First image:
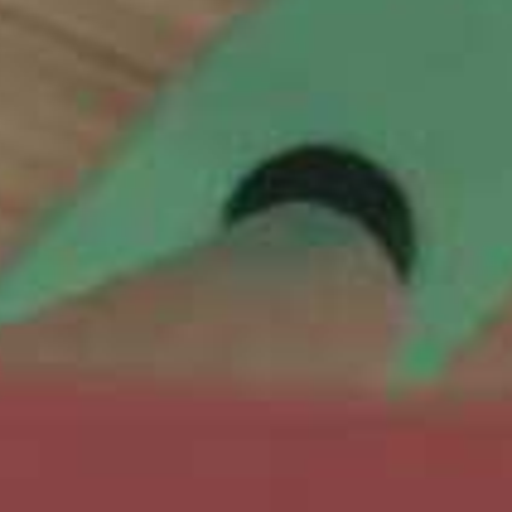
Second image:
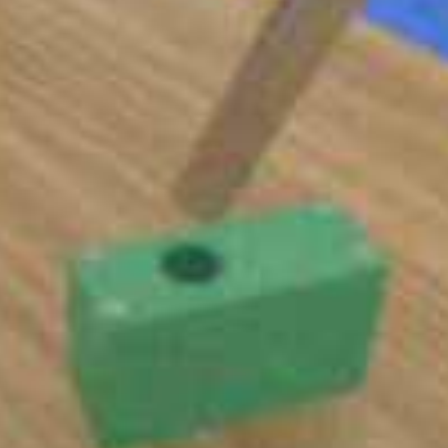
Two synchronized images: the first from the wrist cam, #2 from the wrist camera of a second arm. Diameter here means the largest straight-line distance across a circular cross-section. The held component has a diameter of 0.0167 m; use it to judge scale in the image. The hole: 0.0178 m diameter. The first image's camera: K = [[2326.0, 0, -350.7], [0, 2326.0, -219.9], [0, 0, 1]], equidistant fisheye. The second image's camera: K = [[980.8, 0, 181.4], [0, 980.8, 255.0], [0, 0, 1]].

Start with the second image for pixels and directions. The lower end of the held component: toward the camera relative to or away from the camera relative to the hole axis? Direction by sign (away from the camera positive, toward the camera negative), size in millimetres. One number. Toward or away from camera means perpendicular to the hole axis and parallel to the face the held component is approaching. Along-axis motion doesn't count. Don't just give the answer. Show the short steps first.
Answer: The second image: tip at (198, 199), hole at (192, 261)
The first image: tip at (305, 306), hole at (316, 246)
Let g be the gap along the axis, d the offset away from the second image's camera, and s the offset to the right in the second image
s ≈ 0.3 mm
In the second image it looks 16.6 mm out along the axis: 0.78 g + 0.63 d = 16.6
In the first image it looks 4.8 mm out along the axis: 0.21 g + 0.86 d + 0.47 s = 4.8
Solving: g = 21.1 mm, d = 0.3 mm
=> 0.3
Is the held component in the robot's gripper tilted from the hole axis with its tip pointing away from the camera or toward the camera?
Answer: away
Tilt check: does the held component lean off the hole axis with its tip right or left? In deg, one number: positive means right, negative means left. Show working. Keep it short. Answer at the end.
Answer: Tip at (198, 199)
50 mm back along its center line: (284, 57)
If it were straight, that would be at (212, 24)
The difference has a component of 74.3 px right
At about 4.31 px/mm, that's 74.3 / 4.31 = 17.2 mm
Its tail end leans asin(17.2 / 50) = 20° that way, so its tip points left
=> -20
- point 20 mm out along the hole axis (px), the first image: (308, 298)
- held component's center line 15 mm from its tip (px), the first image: (223, 350)
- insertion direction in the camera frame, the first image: [0.31, -0.01, 0.95]
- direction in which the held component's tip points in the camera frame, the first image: [0.64, -0.02, 0.77]
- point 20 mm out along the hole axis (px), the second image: (196, 202)
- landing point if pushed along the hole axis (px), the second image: (193, 260)
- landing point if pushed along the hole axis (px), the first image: (314, 251)
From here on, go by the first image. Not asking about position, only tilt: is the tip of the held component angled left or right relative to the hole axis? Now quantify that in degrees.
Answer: 22 degrees right
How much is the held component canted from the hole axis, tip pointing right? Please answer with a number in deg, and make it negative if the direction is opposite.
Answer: 22
